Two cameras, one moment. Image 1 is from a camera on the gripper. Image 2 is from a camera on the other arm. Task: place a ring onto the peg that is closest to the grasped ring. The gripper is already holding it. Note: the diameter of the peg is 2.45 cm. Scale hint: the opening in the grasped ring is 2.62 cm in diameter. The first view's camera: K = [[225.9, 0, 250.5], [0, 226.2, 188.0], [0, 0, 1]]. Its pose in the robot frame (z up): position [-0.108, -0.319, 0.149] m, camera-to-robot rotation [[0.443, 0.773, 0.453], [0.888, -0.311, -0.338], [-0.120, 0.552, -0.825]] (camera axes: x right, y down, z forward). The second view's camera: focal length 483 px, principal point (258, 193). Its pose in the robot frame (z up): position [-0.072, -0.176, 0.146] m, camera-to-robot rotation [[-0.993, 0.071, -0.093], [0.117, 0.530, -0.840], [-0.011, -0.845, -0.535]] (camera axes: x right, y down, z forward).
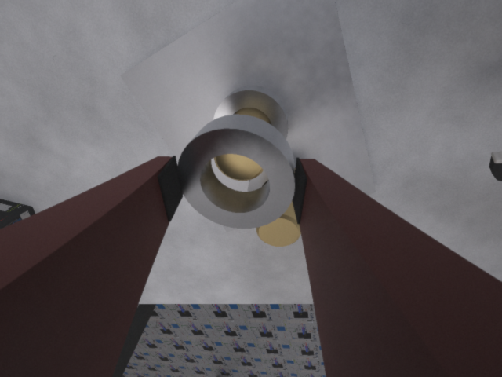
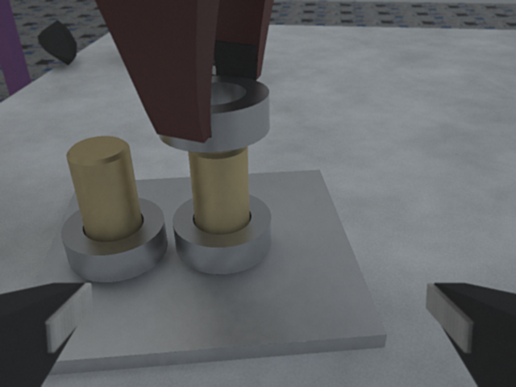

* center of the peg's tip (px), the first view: (239, 159)
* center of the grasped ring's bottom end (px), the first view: (241, 166)
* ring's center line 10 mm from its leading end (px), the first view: (236, 179)
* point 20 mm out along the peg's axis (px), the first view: (230, 183)
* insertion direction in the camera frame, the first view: [0.12, -0.55, 0.82]
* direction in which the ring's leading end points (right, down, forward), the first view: [0.14, -0.57, 0.81]
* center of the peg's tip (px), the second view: (217, 141)
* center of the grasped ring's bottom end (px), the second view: (214, 128)
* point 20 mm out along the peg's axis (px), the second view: (214, 94)
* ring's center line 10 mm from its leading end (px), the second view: (212, 104)
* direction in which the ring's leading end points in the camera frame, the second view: [0.03, 0.86, 0.51]
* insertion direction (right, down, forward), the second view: [0.01, 0.84, 0.53]
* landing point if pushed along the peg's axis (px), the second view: (215, 143)
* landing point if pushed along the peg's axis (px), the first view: (243, 159)
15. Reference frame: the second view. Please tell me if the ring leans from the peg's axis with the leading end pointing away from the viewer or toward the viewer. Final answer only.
toward
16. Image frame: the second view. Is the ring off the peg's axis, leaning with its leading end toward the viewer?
yes
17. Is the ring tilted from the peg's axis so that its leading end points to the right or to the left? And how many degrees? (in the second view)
1 degree right
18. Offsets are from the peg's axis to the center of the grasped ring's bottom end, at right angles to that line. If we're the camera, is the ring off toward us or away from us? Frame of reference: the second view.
toward us
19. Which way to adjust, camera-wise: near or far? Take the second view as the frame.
Far.
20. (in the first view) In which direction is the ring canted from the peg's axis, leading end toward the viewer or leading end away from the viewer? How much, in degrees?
2 degrees toward
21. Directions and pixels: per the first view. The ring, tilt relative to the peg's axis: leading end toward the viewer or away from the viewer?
toward
